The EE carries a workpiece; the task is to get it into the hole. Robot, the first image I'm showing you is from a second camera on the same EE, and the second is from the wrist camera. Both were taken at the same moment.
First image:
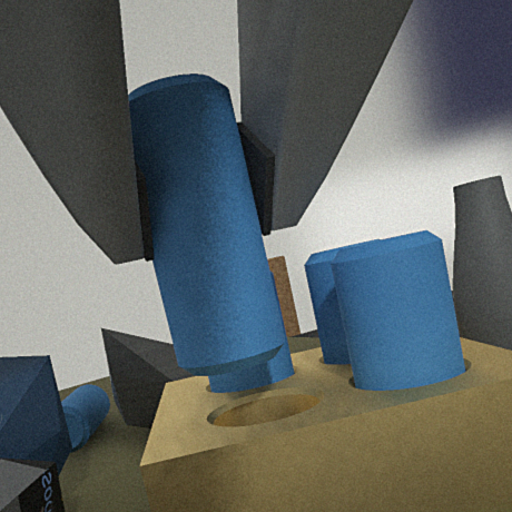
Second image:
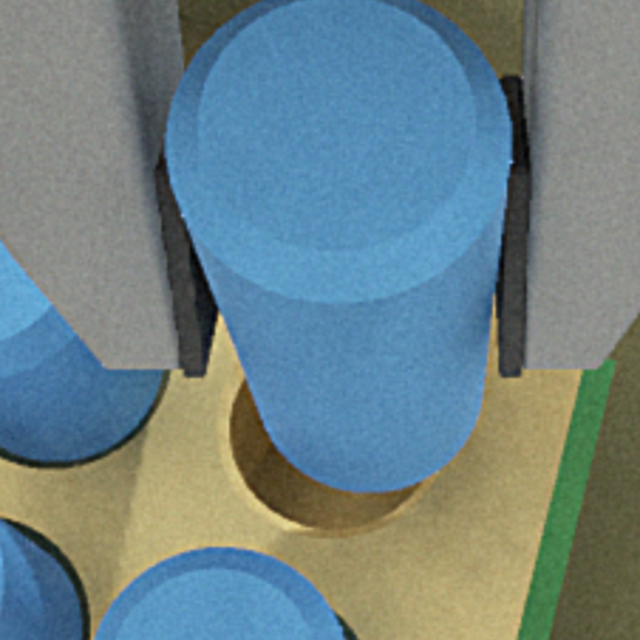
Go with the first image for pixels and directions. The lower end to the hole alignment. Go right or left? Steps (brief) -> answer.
Lower end at (234,363), hole at (265,405)
Gap along the axis ≈ 8.6 mm
Pushed straight in, it lands at (245,412)
Its miss has a component of 20.5 px left
Scale that way ≈ 5.84 px/mm
Offset = 20.5 / 5.84 = 3.5 mm
=> Right
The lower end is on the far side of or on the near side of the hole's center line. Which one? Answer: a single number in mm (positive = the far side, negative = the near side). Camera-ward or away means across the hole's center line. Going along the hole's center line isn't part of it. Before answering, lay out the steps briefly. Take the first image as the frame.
The first image: lower end at (234,363), hole at (265,405)
The second image: lower end at (370,390), hole at (332,424)
Let g be the gap along the axis, d the offset away from the first image's camera, and s the offset to the right in the first image
s ≈ -3.5 mm
In the first image it looks 8.0 mm out along the axis: 0.97 g + 0.25 d = 8.0
In the second image it looks 2.0 mm out along the axis: 0.3 g - 0.82 d + 0.49 s = 2.0
Solving: g = 8.6 mm, d = -1.4 mm
=> -1.4
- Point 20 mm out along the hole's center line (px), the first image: (239,292)
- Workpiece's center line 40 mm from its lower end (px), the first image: (177,123)
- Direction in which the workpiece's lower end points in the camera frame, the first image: [0.23, 0.97, 0.12]
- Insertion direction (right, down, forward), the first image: [0.22, 0.97, 0.12]
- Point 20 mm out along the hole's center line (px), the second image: (313,348)
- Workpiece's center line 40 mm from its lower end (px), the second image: (342,165)
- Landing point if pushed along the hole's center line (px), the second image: (375,420)
